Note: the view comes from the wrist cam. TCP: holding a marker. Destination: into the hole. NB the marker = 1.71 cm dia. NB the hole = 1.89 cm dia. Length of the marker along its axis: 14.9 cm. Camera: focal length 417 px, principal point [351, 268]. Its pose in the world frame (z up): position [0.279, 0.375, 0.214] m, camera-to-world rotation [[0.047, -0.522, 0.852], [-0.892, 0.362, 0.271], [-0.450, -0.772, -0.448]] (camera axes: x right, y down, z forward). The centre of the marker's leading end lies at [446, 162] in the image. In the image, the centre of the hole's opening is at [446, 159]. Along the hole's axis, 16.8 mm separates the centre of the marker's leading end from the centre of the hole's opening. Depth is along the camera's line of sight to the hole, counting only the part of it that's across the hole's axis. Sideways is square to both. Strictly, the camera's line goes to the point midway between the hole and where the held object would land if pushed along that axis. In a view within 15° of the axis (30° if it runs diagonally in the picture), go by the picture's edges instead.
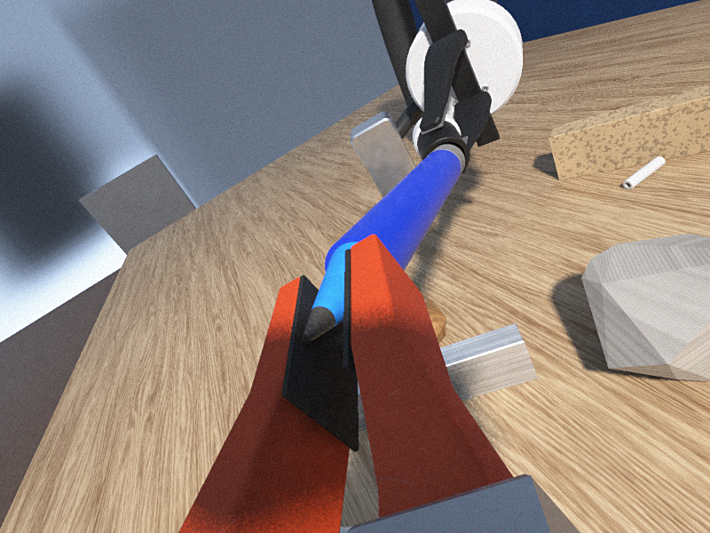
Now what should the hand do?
Swing the marker's rear end 12.7 deg right and 19.4 deg away from the camera, pivoting on its leading end. Move the marker 6.8 mm away from the camera. Then guide it straight in.

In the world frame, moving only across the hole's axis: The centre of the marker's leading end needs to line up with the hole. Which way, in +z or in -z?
-z

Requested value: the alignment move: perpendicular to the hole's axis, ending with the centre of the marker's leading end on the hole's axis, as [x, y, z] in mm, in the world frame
[0.7, -0.9, -6.7]

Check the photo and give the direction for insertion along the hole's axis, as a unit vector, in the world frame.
[0.99, 0.00, 0.10]

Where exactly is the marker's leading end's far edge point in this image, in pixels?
[452, 177]

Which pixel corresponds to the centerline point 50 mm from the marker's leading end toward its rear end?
[425, 189]

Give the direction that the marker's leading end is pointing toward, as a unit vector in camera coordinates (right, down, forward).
[0.35, -0.42, 0.84]

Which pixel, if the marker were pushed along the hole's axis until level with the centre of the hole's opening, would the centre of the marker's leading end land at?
[440, 149]
